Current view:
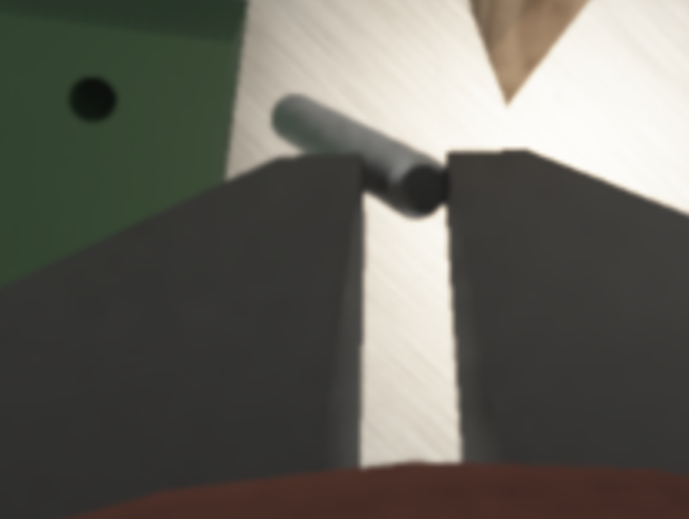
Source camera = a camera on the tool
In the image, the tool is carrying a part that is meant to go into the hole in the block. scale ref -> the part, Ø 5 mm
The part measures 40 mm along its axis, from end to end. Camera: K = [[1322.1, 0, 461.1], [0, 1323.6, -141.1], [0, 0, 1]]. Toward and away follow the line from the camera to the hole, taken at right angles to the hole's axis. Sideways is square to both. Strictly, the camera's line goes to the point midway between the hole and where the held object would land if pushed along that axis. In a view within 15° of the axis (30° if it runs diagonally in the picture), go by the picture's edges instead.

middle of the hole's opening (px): [92, 99]
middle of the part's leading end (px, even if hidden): [292, 117]
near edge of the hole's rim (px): [101, 78]
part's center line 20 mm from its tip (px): [346, 146]
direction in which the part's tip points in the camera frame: [-0.36, 0.05, 0.93]
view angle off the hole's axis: 23.4°
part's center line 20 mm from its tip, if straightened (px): [276, 199]
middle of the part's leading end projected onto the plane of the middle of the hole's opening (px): [299, 84]
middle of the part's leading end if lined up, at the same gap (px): [70, 133]
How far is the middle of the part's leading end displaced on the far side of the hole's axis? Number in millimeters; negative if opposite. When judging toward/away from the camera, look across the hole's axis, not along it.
-10
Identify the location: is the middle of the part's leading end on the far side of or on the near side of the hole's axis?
near side
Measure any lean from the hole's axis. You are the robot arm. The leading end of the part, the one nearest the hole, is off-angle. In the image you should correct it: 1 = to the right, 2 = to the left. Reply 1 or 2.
1
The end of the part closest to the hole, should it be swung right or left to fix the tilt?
It should be swung right.
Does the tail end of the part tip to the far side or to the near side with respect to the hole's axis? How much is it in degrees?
18.8° to the near side
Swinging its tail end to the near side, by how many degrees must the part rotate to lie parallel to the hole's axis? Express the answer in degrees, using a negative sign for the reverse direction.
-18.8
